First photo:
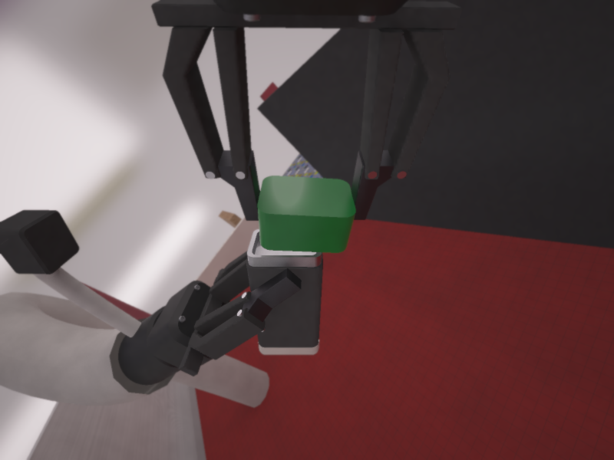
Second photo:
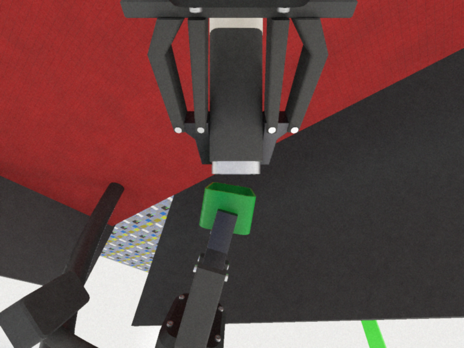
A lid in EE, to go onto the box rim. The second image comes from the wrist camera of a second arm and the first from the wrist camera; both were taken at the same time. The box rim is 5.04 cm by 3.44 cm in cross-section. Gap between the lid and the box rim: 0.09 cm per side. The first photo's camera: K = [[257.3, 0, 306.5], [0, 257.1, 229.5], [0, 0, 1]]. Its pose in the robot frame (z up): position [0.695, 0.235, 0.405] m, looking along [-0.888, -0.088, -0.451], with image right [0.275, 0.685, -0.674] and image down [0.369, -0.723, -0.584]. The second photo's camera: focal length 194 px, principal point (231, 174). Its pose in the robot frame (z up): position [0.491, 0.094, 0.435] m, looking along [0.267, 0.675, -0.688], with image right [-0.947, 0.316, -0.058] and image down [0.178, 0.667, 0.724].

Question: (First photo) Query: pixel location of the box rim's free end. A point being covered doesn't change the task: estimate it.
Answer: (285, 242)
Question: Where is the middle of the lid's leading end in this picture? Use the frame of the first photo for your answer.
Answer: (303, 230)
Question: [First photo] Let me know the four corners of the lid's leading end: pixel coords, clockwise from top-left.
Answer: (265, 210), (341, 213), (348, 253), (258, 250)
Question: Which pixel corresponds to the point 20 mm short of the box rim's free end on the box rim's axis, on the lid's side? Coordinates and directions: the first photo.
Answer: (284, 217)
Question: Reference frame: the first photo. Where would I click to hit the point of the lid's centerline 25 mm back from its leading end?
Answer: (306, 200)
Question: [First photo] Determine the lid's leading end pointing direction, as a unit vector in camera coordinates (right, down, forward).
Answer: [-0.07, 0.74, 0.67]
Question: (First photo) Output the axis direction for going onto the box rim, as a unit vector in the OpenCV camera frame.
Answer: [-0.01, 0.84, 0.54]
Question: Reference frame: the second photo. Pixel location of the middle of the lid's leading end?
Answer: (231, 188)
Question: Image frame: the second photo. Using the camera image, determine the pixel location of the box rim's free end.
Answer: (235, 174)
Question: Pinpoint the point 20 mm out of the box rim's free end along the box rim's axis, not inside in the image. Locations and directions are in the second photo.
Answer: (235, 198)
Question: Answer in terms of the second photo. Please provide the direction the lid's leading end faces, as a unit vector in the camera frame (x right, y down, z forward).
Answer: [0.16, -0.98, -0.06]
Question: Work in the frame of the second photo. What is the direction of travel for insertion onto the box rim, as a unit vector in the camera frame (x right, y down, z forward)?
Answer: [0.00, -1.00, 0.01]
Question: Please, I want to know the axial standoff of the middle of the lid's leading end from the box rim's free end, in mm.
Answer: 12 mm
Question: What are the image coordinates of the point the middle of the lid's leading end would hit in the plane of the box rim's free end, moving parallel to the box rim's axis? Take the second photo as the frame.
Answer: (231, 174)
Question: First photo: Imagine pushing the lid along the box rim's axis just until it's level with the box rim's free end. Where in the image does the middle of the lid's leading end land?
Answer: (303, 245)
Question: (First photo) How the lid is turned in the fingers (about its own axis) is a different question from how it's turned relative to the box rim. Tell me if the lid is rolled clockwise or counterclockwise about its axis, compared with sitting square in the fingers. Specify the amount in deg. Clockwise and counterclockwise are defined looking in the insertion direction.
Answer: Clockwise, 0.3°
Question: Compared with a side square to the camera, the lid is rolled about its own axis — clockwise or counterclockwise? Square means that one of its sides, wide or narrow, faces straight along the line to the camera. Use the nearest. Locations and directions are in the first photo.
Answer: Counterclockwise
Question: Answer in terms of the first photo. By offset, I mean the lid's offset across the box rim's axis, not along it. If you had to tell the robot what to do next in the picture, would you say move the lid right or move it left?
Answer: I'd say move it left.
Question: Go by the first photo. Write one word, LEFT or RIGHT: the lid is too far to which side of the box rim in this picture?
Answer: RIGHT
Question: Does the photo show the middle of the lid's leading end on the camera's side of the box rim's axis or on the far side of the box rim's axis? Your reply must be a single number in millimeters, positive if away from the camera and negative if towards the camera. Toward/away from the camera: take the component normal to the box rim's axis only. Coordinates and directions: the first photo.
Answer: -4
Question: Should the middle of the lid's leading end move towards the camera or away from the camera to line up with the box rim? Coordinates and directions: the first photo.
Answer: Away
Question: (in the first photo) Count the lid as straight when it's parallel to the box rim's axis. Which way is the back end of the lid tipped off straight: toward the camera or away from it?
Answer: The back end is tipped toward the camera.
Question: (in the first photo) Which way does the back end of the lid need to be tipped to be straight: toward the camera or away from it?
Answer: The back end needs to be tipped away from the camera.
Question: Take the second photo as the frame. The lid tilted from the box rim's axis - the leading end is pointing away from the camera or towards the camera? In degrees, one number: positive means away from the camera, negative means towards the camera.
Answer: -3.7
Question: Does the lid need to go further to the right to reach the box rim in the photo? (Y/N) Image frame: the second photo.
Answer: Y
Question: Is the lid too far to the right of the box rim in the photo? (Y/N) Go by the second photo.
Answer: N
